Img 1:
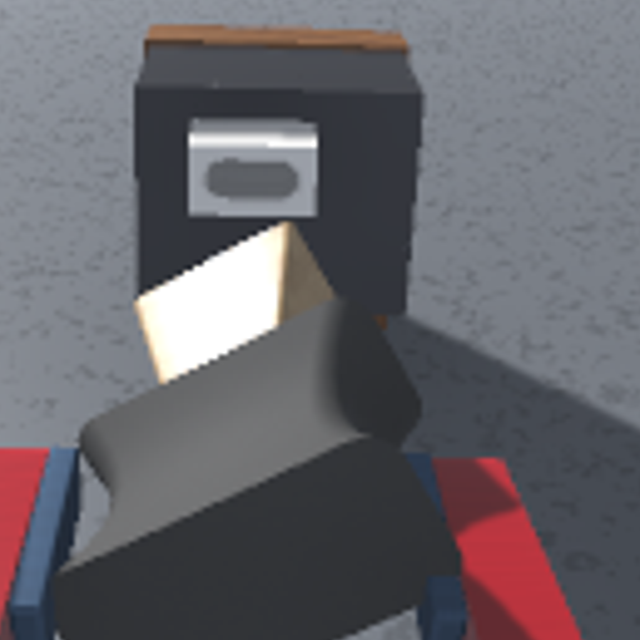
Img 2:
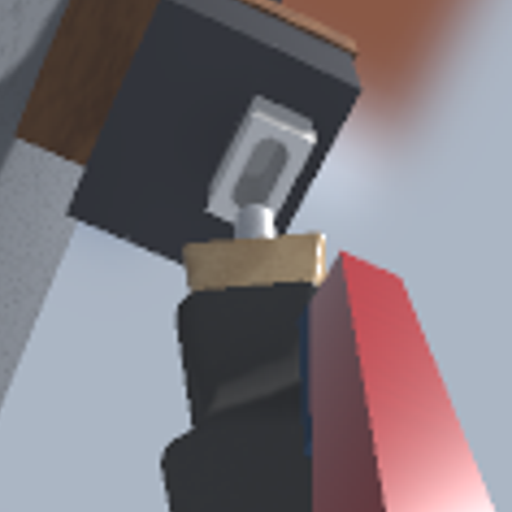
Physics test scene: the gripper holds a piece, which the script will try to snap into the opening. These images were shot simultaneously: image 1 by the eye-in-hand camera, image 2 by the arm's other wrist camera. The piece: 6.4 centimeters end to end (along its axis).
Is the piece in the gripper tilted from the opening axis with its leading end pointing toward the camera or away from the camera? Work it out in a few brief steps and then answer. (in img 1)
Leading end at (249,261)
50 mm back along its center line: (248,485)
If it were straight, that would be at (247,505)
The difference has a component of 20.2 px toward the camera
At about 9.56 px/mm, that's 20.2 / 9.56 = 2.1 mm
Its back end leans asin(2.1 / 50) = 2° that way, so its leading end points away from the camera
Answer: away
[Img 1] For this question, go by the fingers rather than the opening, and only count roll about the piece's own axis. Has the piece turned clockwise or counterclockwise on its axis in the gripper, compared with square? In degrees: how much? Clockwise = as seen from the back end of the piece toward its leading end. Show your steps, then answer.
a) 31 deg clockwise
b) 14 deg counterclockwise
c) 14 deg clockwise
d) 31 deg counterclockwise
Across its leading end, its midline runs from (206,283) to (293,238)
Square in the fingers, that would run from (199,260) to (299,262)
So it's rolled about 31° counterclockwise
Answer: d
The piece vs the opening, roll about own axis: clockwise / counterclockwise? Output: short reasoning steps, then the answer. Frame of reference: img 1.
Across its leading end, its midline runs from (206,283) to (293,238)
Matched to the opening, that would run from (199,260) to (299,262)
So it's rolled about 31° counterclockwise
Answer: counterclockwise
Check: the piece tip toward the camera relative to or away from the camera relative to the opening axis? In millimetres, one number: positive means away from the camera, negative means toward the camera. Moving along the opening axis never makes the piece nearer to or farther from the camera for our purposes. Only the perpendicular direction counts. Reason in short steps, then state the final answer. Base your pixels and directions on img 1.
Img 1: leading end at (249,261), opening at (251,181)
Img 2: leading end at (256,245), opening at (260,177)
Let g be the gap along the axis, d the offset away from img 1's camera, and s the offset to the right in img 1
s ≈ -0.1 mm
In img 1 it looks 9.9 mm out along the axis: 0.34 g + 0.94 d = 9.9
In img 2 it looks 9.6 mm out along the axis: 0.34 g - 0.36 d + 0.87 s = 9.6
Solving: g = 28.7 mm, d = 0.2 mm
Answer: +0.2
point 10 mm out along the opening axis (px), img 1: (251,206)
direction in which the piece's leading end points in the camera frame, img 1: [-0.04, -0.40, 0.92]
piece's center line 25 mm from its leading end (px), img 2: (261,335)
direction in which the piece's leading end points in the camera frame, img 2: [-0.07, -0.45, 0.89]
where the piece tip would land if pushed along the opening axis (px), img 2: (260,176)
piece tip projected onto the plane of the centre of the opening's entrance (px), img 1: (250,181)
